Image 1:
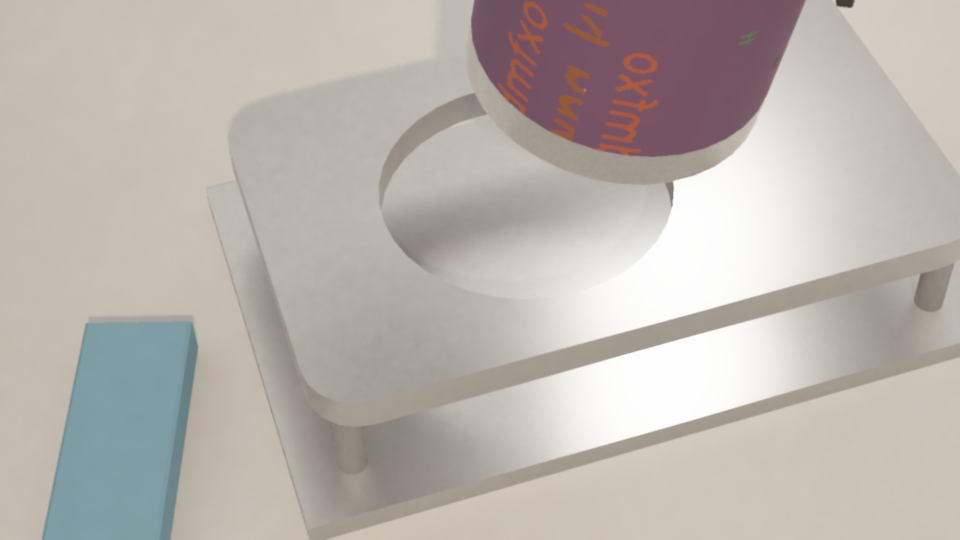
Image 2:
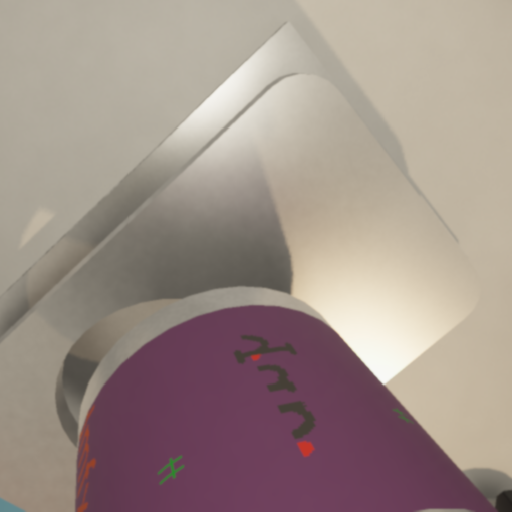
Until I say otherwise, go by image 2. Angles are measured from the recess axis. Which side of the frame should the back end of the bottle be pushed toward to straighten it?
Left

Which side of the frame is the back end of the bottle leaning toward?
Right

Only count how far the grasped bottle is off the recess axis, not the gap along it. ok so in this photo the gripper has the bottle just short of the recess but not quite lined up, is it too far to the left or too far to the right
too far to the right

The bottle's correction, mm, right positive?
-9.7 mm

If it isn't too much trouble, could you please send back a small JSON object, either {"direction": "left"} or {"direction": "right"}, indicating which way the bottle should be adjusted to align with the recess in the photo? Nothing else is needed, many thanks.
{"direction": "left"}

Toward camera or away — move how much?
12.6 mm away from the camera.

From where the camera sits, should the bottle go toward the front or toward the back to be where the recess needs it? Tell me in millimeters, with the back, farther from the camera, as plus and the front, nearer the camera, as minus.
+12.6 mm

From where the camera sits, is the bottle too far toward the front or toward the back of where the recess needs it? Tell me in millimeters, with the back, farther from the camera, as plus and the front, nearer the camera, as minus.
-12.6 mm
